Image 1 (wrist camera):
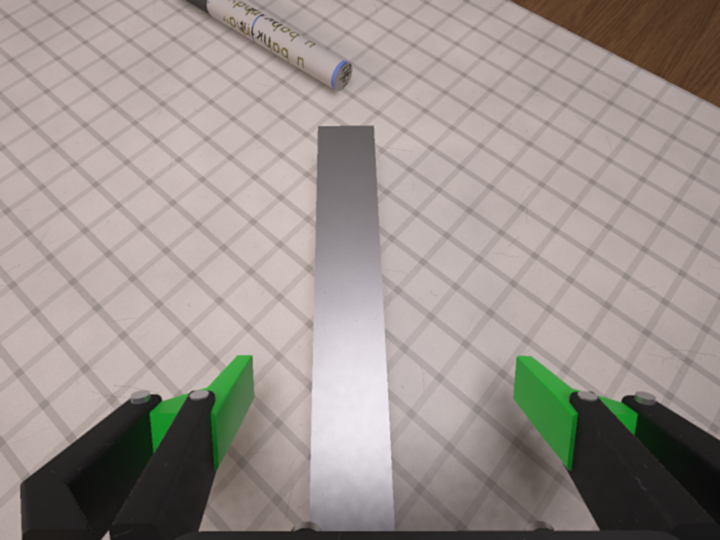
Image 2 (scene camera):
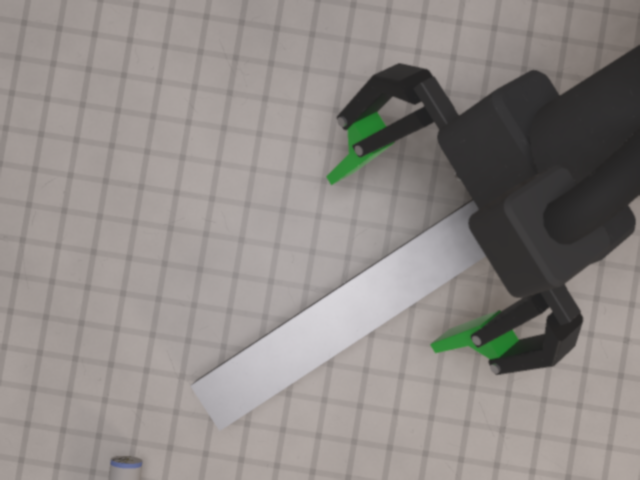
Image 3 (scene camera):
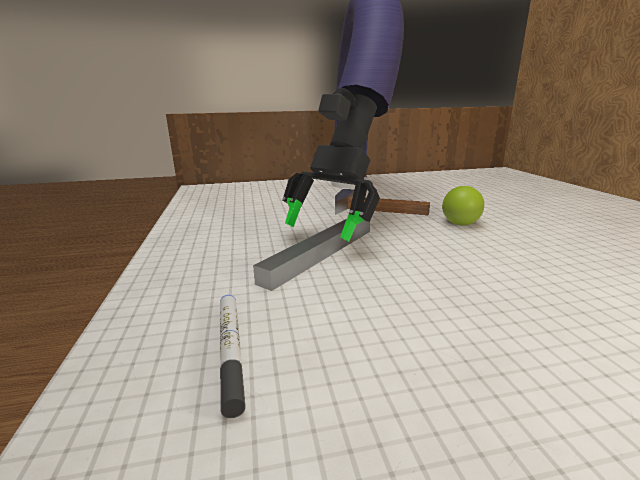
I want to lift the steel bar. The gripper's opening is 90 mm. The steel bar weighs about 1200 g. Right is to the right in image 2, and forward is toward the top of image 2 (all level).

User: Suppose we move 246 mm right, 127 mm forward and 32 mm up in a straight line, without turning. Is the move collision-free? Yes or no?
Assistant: Yes
